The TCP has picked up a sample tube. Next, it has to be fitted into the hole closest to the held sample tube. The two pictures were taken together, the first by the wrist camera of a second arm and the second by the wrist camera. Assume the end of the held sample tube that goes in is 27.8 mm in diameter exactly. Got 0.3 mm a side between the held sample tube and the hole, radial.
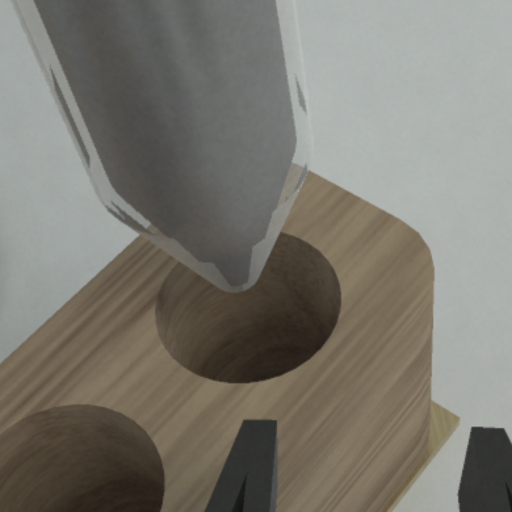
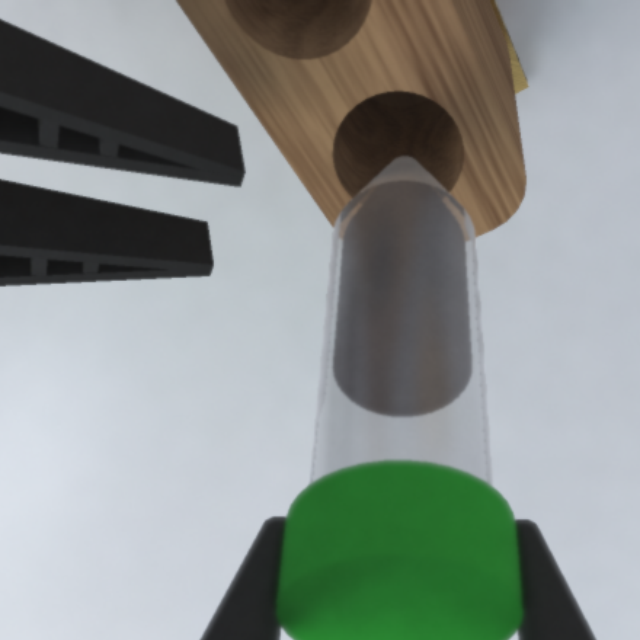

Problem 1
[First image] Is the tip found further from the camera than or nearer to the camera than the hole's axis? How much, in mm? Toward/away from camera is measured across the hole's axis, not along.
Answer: 1.3 mm further

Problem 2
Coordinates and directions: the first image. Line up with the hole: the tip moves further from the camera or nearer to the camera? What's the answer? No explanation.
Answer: Nearer

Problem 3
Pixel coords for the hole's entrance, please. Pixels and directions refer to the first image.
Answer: [248, 302]

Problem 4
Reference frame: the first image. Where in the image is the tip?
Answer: [236, 273]

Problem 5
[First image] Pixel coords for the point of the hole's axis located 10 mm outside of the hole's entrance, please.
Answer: [237, 261]

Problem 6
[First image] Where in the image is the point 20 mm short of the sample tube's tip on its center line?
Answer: [209, 178]

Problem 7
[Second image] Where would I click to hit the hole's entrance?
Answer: [398, 157]

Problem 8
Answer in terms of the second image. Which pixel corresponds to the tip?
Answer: [404, 171]

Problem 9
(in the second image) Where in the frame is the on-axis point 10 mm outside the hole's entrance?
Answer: [397, 184]

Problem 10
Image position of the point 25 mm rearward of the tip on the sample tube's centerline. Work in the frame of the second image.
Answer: [403, 246]

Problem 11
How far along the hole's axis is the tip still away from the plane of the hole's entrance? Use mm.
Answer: 5.8 mm

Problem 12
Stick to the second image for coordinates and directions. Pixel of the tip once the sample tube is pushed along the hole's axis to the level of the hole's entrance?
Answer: [404, 156]

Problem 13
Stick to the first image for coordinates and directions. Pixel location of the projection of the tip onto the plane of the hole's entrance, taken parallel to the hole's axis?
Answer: [242, 296]
